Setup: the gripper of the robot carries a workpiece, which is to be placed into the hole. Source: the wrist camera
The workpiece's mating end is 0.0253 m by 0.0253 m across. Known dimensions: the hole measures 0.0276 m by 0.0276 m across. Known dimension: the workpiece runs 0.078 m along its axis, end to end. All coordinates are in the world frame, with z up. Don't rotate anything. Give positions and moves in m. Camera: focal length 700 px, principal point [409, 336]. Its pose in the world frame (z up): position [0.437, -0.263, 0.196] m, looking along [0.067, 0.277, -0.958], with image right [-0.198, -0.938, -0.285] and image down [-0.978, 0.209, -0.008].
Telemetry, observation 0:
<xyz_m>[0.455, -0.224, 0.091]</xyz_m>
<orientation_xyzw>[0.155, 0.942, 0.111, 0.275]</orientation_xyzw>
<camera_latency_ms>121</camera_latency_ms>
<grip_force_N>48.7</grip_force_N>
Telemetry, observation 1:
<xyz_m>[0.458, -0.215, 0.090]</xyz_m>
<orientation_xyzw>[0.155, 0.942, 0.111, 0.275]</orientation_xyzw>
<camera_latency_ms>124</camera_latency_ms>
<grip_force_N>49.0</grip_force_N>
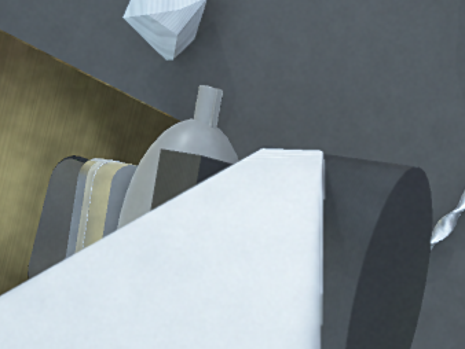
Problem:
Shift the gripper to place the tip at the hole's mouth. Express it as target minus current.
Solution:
[-0.001, 0.005, 0.001]
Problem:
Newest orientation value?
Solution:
[0.155, 0.942, 0.111, 0.275]
